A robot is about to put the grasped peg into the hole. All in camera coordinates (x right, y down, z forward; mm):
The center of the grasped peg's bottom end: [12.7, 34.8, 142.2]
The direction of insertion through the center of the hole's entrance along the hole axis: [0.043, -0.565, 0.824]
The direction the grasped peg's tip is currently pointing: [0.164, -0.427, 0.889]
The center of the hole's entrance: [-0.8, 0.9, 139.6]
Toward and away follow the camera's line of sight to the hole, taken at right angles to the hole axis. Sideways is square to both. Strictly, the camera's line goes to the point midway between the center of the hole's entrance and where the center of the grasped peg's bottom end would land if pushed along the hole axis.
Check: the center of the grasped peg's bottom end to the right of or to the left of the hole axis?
Right

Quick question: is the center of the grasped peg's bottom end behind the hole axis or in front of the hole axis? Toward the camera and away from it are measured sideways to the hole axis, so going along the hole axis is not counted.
Behind

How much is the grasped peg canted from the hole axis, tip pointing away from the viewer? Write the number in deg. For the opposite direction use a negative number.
+9

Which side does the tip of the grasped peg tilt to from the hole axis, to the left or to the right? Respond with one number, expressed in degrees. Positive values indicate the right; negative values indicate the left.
+7
